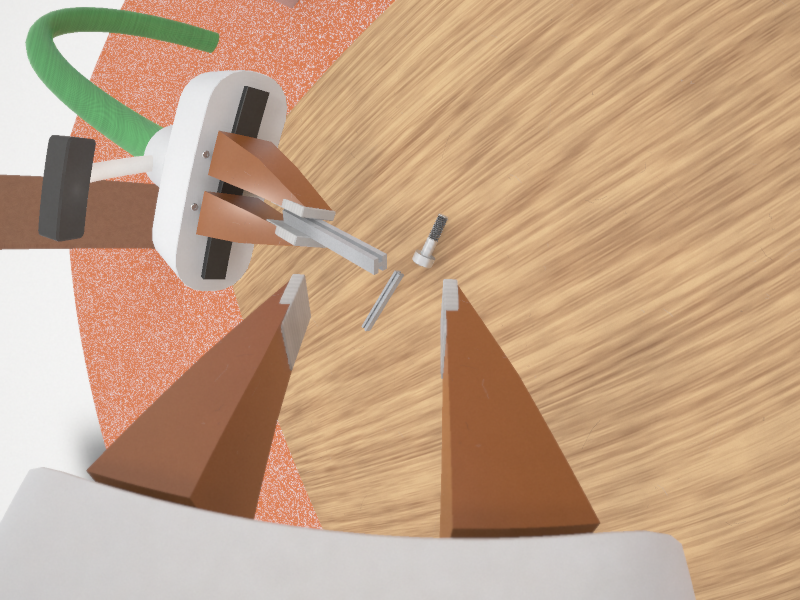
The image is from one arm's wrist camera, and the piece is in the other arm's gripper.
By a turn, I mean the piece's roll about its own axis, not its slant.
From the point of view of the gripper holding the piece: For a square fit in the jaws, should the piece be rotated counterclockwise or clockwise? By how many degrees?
counterclockwise, 24.7°
